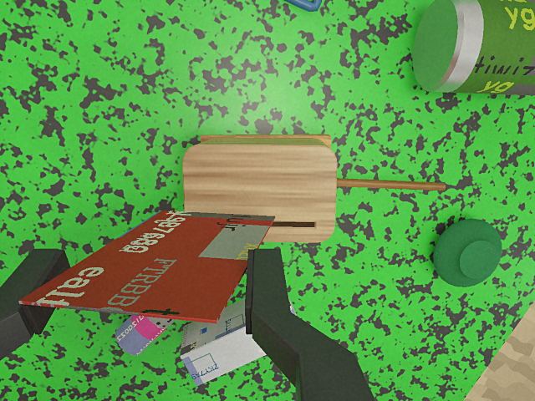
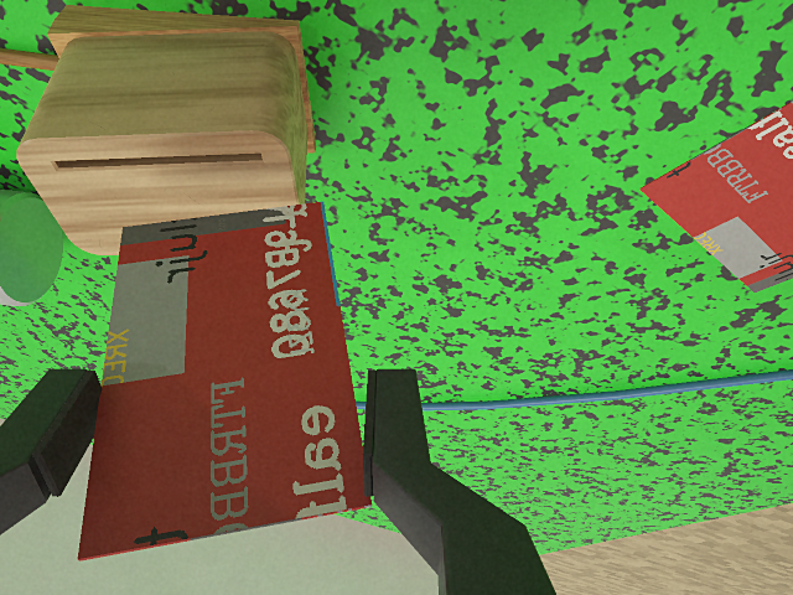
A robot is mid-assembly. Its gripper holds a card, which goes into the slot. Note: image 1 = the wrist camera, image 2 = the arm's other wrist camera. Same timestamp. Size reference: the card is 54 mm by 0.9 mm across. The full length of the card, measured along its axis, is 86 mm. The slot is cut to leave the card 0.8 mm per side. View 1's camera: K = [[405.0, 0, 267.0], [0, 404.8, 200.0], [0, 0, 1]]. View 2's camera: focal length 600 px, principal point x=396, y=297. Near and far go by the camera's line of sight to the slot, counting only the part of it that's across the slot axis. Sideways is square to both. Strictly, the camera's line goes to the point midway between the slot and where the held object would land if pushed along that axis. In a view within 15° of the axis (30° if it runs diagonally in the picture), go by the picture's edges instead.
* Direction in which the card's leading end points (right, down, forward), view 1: [0.18, -0.25, 0.95]
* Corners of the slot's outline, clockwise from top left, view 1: x=200, y=220, x=314, y=222, x=314, y=227, x=200, y=225
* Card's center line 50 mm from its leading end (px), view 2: x=227, y=369
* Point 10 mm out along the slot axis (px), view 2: x=152, y=188
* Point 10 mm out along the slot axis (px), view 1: x=255, y=230
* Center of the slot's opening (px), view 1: x=257, y=224
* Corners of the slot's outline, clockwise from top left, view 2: x=53, y=162, x=260, y=154, x=262, y=162, x=58, y=169
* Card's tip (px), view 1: x=216, y=214
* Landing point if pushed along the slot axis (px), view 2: x=230, y=182
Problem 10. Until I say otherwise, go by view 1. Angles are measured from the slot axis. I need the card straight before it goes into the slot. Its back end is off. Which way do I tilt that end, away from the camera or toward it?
Toward the camera.
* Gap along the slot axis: 12.8 mm
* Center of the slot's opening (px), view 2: x=159, y=162
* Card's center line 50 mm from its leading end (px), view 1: x=171, y=256
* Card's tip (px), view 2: x=225, y=214
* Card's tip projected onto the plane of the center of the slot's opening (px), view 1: x=221, y=207
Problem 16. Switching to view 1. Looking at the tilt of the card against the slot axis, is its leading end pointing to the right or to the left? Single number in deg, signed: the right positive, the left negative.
+5.4
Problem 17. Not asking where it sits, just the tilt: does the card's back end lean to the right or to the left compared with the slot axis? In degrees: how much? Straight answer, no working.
Left, 5.4°
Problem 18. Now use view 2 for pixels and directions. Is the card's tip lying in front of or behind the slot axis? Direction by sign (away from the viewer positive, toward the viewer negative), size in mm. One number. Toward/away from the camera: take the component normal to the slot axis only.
+0.8
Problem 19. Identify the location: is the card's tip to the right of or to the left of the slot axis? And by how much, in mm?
Right, 19.2 mm
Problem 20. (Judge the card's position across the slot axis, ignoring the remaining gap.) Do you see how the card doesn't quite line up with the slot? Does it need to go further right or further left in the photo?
It needs to go further left.
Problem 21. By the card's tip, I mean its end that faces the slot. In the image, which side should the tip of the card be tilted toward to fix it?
Right
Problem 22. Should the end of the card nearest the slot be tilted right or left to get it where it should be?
right
